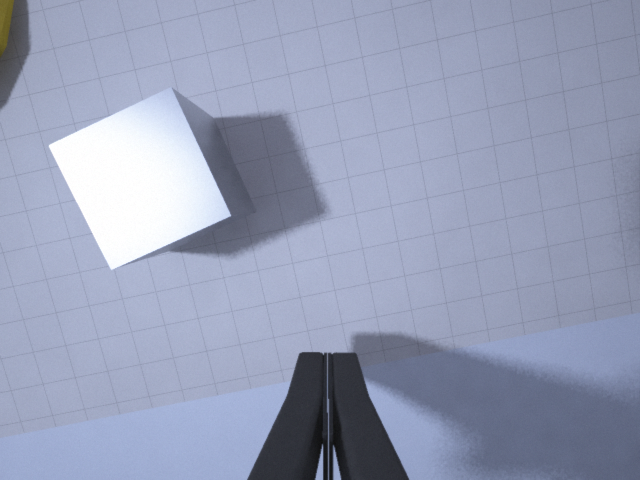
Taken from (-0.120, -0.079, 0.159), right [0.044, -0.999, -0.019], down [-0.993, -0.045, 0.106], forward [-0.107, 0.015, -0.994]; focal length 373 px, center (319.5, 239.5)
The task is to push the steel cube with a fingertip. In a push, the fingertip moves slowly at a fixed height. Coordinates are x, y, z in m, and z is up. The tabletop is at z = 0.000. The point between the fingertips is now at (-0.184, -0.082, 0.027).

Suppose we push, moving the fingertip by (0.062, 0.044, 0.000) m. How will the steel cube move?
It slides, and turns counterclockwise by about 20° (seen from above).

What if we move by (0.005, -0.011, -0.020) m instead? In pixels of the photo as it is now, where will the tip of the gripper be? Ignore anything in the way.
(355, 342)
